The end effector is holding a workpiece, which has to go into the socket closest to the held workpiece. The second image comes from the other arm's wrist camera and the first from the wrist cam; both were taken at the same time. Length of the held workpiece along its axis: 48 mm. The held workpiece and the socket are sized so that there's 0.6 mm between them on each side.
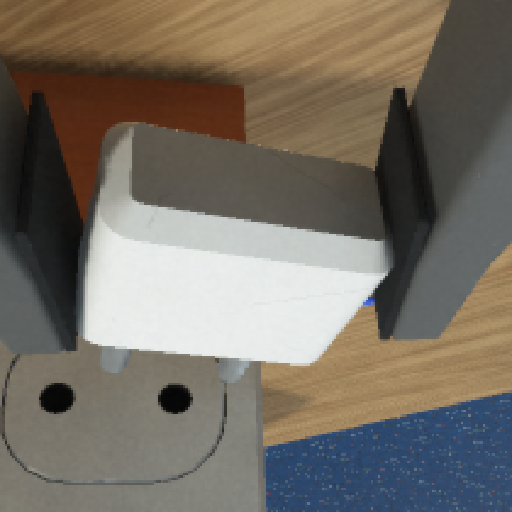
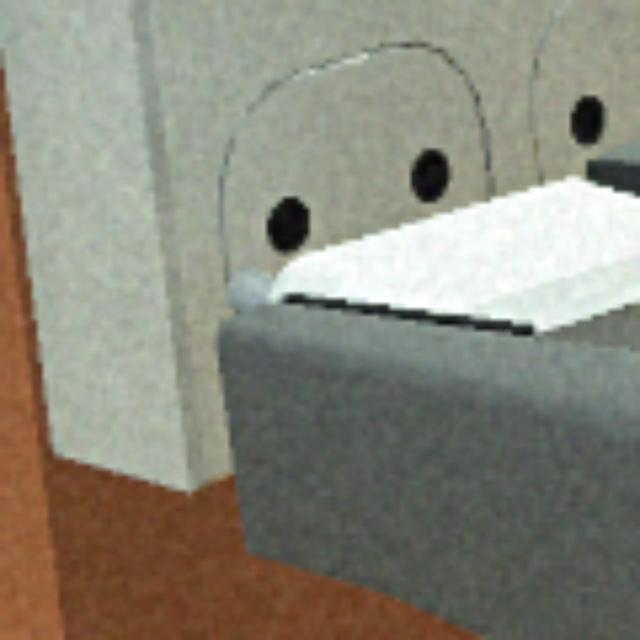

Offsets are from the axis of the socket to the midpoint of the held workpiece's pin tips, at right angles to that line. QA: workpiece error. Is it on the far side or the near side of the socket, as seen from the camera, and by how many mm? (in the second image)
Near side, 6.9 mm
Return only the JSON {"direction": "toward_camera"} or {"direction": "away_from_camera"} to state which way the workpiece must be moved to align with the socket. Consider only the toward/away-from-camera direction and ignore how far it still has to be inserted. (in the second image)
{"direction": "away_from_camera"}
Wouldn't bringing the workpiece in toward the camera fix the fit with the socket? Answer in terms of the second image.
No
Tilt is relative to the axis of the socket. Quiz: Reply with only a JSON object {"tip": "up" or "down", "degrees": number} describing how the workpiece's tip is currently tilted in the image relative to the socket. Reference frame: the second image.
{"tip": "up", "degrees": 5}
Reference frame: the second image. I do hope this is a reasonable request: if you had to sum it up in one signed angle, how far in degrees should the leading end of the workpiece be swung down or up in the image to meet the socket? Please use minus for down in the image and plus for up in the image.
-5°
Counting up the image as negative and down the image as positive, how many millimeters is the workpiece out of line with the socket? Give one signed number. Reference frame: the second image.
+6.5 mm
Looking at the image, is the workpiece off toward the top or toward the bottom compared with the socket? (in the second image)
It's off toward the bottom of the image.
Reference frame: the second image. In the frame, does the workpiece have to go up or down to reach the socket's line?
It has to go up in the frame.
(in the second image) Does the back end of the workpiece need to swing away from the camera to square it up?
Yes
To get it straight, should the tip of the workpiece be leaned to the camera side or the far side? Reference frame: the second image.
Lean it 10° to the camera side.
